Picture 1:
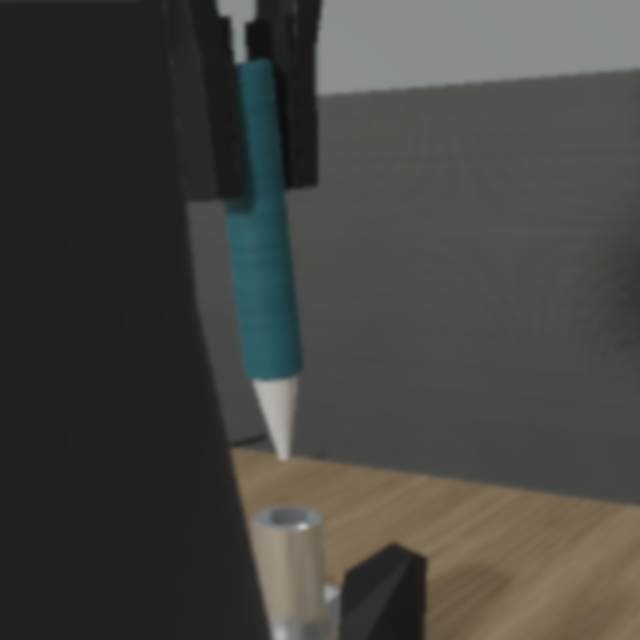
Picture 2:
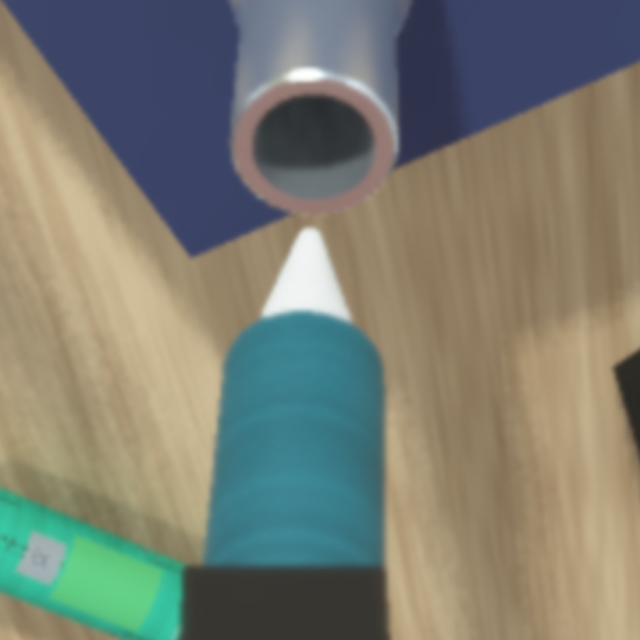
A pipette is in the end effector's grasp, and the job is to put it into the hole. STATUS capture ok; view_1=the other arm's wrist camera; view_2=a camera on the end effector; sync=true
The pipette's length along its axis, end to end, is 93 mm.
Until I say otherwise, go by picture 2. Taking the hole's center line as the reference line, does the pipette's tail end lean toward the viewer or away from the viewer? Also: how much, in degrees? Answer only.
6° toward
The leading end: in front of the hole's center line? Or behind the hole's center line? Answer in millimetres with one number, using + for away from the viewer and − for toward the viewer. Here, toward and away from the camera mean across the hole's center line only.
0.0
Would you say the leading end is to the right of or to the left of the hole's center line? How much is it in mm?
0.0 mm
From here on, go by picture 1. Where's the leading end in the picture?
(284, 458)
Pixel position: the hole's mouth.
(287, 516)
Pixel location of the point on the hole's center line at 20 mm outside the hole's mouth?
(284, 437)
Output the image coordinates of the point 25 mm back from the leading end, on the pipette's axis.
(273, 359)
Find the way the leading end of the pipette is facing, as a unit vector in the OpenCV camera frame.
[0.16, 0.94, 0.29]
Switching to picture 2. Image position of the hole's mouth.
(313, 148)
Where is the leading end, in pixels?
(309, 238)
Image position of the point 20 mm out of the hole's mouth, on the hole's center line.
(308, 274)
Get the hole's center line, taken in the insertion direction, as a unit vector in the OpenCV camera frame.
[0.04, -0.77, 0.63]
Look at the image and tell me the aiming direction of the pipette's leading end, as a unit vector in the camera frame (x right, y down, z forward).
[0.04, -0.70, 0.71]
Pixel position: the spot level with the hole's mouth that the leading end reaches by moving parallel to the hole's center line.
(313, 148)
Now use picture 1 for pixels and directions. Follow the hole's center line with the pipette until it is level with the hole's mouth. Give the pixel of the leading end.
(287, 516)
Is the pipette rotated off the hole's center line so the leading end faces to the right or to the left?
Right
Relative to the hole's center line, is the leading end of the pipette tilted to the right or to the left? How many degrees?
4° right
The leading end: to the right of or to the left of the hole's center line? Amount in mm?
0.0 mm
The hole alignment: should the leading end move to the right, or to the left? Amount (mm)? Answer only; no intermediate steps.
0.0 mm
